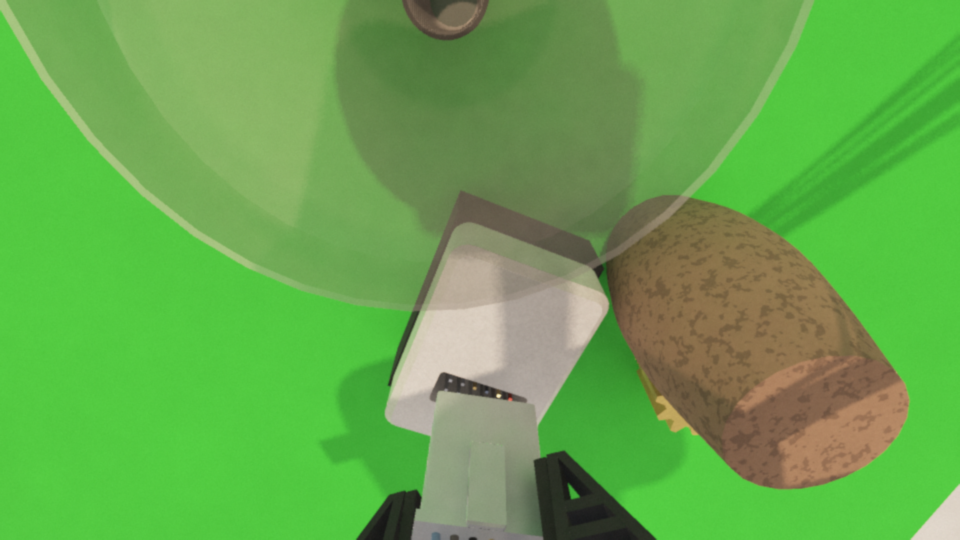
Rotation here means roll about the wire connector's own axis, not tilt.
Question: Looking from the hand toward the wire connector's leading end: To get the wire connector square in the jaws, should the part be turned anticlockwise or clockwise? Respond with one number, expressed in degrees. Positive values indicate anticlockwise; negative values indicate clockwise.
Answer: 29.3
